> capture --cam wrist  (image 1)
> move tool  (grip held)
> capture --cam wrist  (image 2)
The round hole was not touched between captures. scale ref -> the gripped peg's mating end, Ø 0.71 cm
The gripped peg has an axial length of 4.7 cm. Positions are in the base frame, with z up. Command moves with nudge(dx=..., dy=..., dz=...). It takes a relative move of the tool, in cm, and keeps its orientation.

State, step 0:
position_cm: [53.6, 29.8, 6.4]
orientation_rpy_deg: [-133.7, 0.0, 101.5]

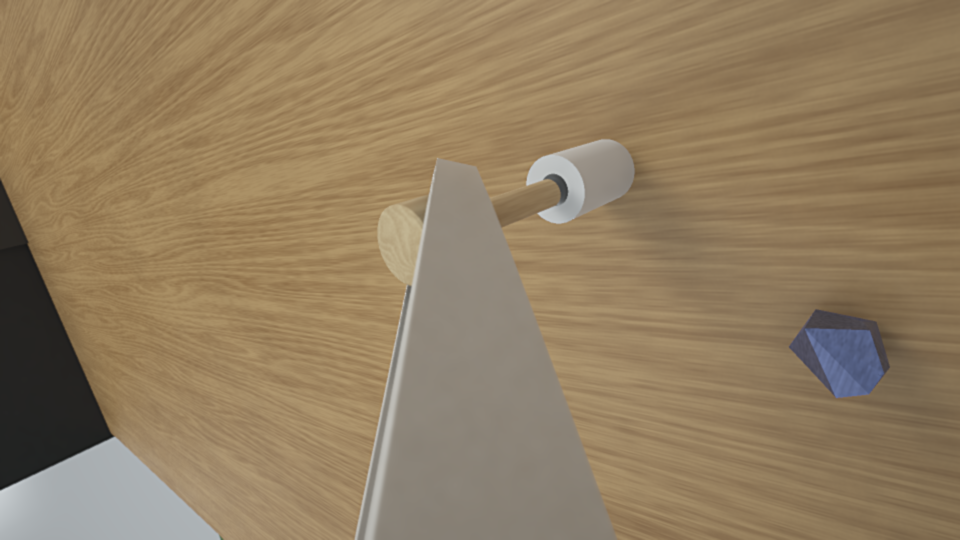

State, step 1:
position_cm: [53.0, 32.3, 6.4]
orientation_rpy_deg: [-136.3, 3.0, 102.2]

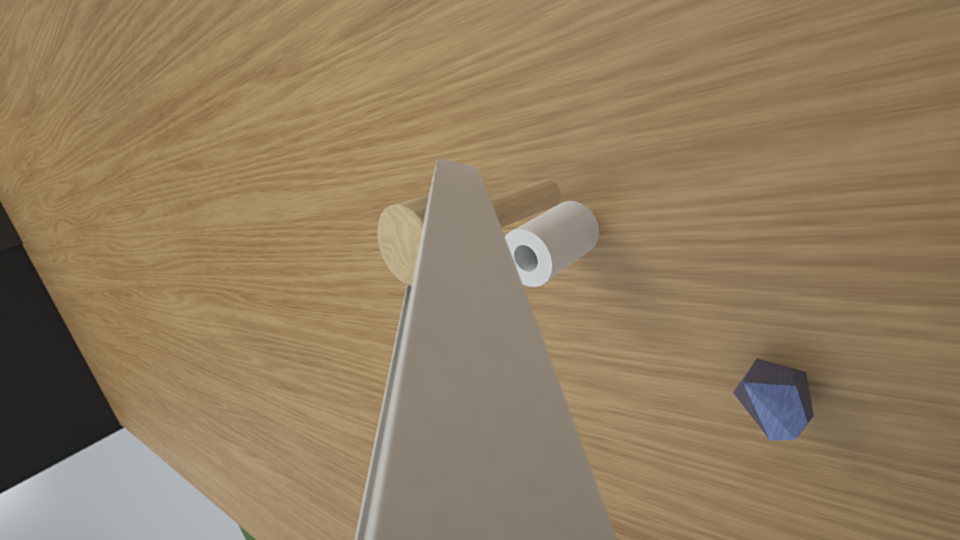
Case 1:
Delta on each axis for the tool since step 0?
[-0.6, 2.5, 0.0]
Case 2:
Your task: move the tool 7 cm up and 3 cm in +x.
nudge(dx=3.0, dy=0.0, dz=7.0)
